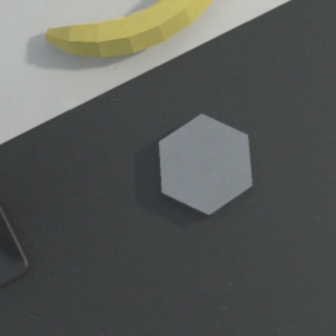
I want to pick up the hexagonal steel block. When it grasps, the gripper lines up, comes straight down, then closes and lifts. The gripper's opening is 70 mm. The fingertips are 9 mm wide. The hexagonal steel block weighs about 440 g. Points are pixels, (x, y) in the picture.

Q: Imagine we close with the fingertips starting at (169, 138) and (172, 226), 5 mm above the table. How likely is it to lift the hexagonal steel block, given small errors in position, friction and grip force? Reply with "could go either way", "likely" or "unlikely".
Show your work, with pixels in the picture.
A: Way in: a finger hits the hexagonal steel block at (173, 135).
Answer: unlikely
